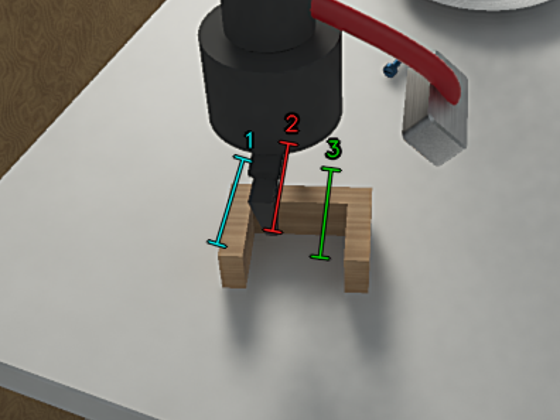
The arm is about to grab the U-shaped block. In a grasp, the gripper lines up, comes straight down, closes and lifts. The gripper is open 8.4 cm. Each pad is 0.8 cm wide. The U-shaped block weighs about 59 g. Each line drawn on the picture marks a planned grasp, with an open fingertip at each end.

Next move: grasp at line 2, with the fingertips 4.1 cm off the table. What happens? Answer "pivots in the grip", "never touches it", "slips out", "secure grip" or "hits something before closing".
never touches it
